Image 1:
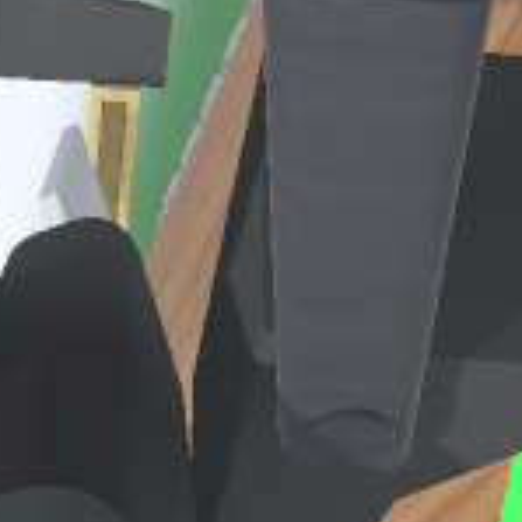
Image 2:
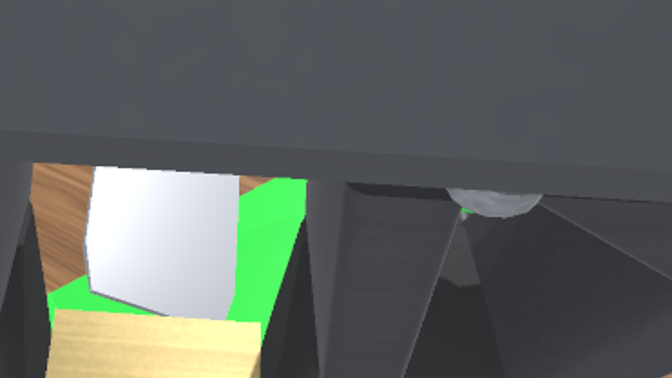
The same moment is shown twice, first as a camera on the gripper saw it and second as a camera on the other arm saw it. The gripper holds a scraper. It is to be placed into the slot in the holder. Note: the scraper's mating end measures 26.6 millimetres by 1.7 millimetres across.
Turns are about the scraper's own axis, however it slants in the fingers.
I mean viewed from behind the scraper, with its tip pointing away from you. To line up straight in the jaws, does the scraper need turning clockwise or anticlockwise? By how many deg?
Clockwise, 23°

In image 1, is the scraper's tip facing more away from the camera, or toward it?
Away
